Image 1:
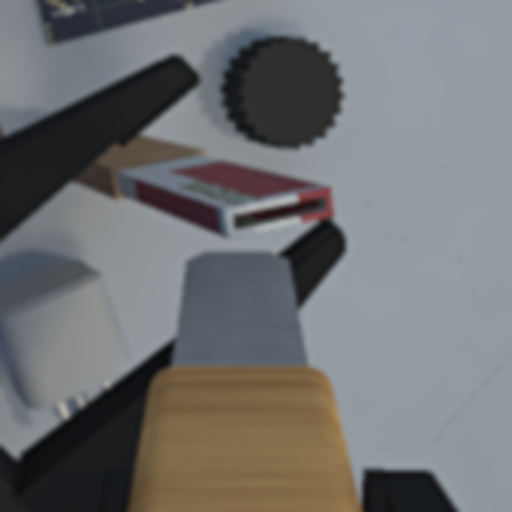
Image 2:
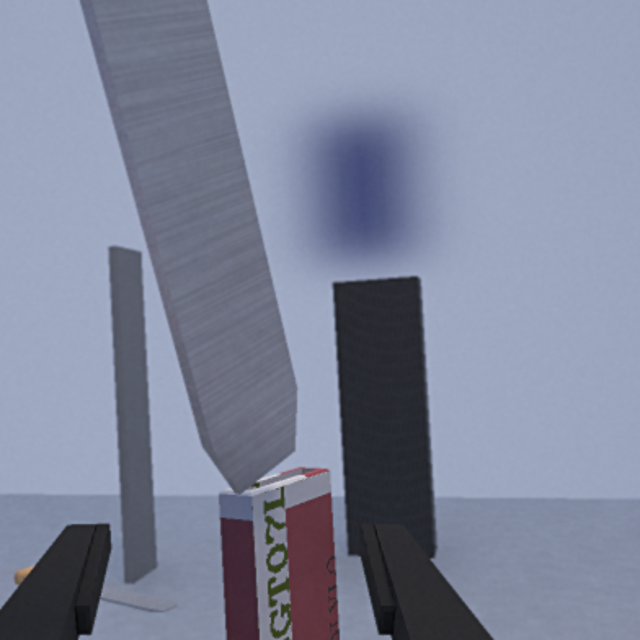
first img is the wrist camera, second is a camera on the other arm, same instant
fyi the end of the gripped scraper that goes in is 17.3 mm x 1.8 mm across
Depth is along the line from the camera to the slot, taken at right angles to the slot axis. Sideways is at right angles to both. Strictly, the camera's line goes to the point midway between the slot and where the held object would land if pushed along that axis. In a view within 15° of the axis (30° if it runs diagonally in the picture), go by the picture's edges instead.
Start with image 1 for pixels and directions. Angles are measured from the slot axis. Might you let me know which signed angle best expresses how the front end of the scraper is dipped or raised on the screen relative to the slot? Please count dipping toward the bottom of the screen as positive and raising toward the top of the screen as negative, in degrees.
-11°
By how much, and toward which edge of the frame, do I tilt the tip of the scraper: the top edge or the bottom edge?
11° toward the bottom edge
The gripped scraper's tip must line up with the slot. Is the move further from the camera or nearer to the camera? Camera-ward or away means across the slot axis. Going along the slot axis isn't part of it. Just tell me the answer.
Further
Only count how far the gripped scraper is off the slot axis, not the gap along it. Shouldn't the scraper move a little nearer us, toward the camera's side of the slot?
No
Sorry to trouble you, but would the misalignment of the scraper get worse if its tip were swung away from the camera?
Yes
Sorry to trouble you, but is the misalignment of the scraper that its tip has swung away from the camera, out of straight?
Yes
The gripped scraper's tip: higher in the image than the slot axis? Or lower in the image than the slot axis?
Lower
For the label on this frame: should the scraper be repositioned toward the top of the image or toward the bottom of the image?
Top
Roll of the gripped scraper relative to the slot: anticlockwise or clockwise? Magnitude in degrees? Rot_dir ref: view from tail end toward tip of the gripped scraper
8° clockwise
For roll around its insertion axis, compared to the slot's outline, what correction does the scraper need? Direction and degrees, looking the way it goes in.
Counterclockwise 8°
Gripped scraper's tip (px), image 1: [237, 254]
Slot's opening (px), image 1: [280, 212]
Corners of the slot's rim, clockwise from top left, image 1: [232, 215], [325, 195], [327, 210], [234, 230]
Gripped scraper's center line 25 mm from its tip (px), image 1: [238, 291]
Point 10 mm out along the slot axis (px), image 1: [302, 219]
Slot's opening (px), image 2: [277, 478]
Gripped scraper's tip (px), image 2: [266, 471]
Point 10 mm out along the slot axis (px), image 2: [273, 408]
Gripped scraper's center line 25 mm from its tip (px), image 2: [220, 289]
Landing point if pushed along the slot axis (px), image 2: [267, 494]
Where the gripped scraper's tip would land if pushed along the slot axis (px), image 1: [231, 251]
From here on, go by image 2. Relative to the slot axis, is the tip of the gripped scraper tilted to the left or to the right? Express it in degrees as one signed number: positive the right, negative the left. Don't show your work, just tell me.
10
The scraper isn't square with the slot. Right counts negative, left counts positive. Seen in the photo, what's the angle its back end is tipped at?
10°
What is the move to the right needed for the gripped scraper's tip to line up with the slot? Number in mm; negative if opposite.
1.5
